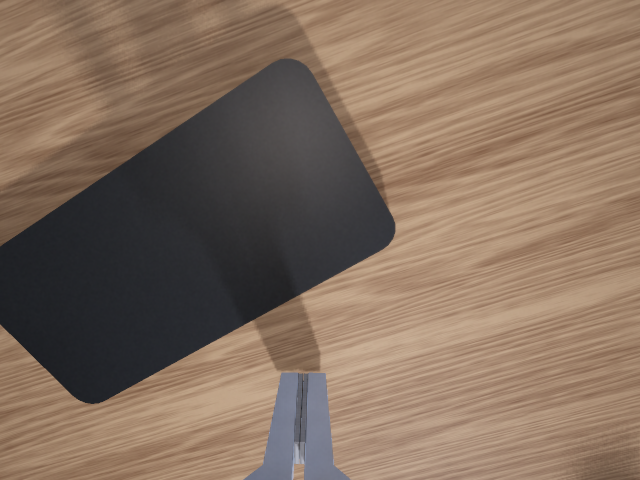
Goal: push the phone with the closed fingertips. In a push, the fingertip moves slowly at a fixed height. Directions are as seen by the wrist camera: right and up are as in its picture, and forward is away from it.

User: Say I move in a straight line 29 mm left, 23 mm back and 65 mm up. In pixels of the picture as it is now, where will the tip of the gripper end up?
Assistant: (222, 231)

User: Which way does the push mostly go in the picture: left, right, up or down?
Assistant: up

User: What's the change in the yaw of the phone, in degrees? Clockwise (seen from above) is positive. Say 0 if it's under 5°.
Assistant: -23

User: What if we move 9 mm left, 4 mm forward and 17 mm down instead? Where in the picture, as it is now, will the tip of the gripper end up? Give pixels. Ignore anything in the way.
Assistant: (284, 418)
